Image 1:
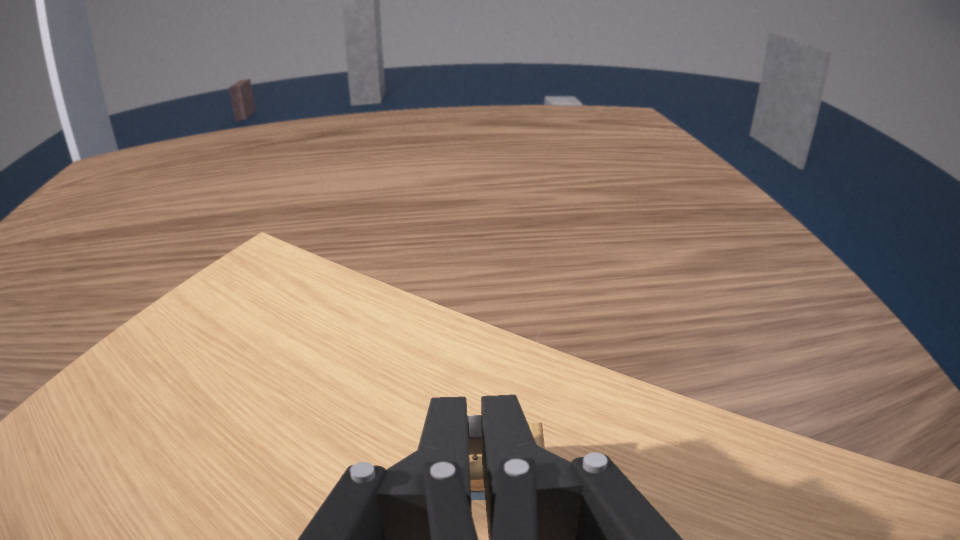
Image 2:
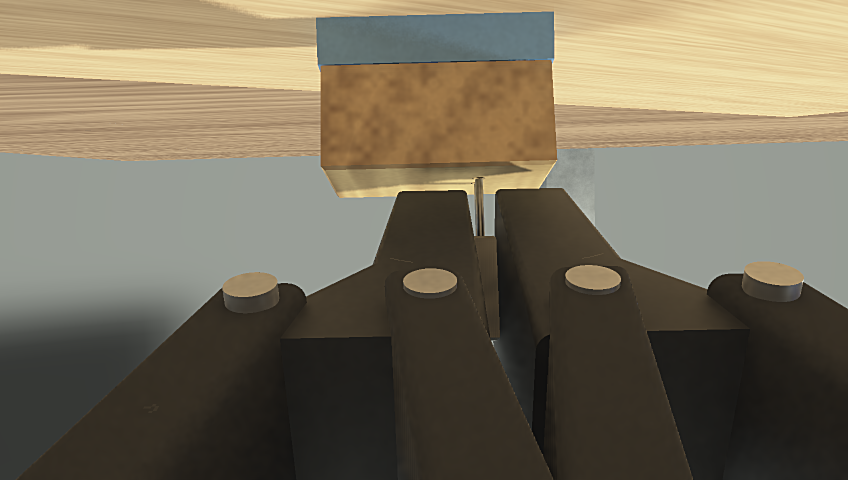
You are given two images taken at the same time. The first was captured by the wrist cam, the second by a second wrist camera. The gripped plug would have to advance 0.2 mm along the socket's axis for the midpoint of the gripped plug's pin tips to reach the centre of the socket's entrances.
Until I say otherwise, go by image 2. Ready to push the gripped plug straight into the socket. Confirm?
Yes. It's lined up and straight, so push it straight in.
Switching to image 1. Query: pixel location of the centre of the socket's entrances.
(474, 453)
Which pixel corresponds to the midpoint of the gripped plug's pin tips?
(474, 453)
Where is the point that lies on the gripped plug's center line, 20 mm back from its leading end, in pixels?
(475, 427)
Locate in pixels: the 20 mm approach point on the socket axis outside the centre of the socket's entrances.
(474, 427)
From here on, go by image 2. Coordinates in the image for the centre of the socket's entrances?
(478, 180)
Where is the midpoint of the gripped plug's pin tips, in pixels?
(478, 182)
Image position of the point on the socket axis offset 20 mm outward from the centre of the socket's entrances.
(483, 333)
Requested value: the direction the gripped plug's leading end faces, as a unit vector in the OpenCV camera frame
[-0.02, -0.98, 0.17]
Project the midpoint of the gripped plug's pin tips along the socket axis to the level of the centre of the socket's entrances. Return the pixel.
(478, 180)
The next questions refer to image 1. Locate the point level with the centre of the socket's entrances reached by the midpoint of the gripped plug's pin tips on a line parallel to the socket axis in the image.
(474, 453)
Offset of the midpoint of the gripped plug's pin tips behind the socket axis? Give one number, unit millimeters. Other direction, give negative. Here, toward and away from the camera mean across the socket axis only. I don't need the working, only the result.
0.0
